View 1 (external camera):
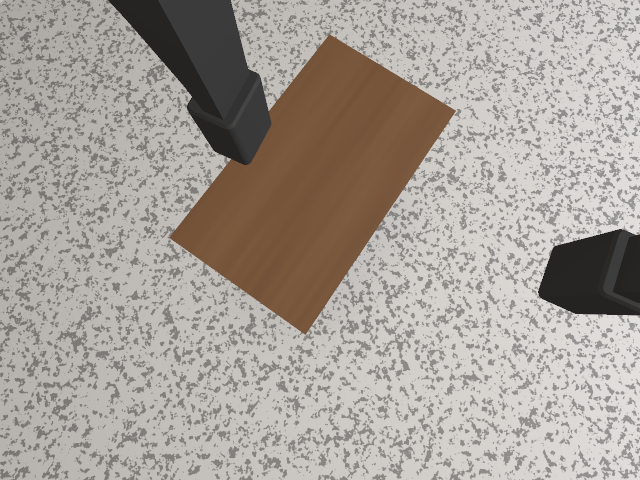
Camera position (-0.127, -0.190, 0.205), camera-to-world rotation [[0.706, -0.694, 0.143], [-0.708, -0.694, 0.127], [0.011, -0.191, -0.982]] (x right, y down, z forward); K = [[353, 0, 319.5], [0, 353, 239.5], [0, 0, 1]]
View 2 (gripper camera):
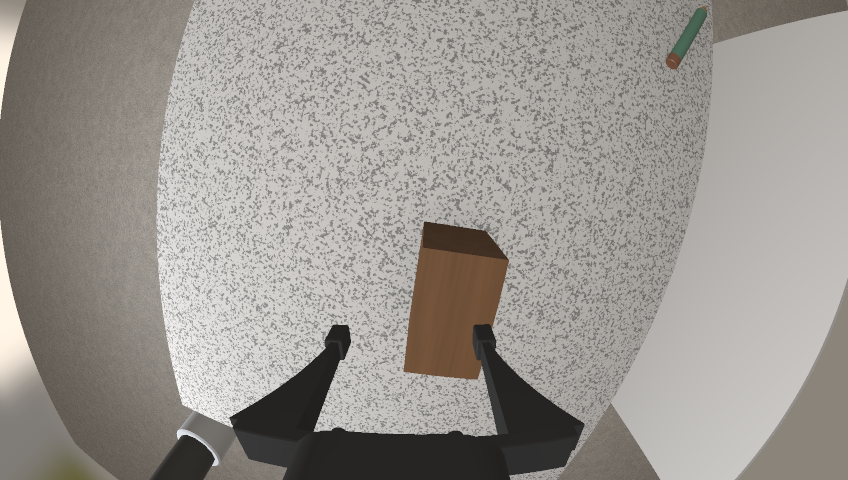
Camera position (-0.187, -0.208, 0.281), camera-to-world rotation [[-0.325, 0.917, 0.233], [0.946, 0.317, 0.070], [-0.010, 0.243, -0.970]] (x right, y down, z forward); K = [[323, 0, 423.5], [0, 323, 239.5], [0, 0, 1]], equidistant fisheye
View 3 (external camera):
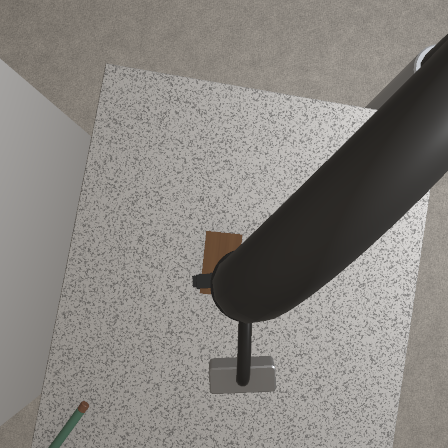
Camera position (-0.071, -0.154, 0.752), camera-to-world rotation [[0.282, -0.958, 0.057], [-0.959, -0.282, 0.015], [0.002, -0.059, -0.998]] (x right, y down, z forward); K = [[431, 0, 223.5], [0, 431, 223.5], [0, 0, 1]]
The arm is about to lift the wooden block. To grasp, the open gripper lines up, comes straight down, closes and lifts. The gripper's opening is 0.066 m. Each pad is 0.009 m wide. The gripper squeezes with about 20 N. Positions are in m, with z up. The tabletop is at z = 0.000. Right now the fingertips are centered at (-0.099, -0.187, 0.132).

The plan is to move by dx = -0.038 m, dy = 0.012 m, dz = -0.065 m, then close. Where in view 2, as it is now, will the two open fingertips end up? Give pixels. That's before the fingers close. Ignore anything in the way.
(401, 246) and (495, 244)

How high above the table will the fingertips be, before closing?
0.066 m

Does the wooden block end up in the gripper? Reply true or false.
false

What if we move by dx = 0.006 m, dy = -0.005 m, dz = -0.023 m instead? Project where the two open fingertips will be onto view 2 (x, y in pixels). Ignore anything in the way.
(348, 320) and (456, 320)

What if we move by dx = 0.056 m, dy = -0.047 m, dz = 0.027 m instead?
(245, 402) and (353, 416)

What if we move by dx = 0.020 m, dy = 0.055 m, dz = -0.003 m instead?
(433, 385) and (540, 379)

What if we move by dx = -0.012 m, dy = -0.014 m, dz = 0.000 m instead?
(331, 307) and (456, 307)

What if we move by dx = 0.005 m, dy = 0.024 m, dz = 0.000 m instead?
(390, 354) and (508, 351)

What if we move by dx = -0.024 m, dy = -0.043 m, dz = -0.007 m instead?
(290, 265) and (410, 265)

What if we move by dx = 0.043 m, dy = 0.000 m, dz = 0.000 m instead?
(335, 388) and (444, 391)

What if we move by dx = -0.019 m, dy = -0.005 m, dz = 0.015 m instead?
(342, 315) and (482, 315)
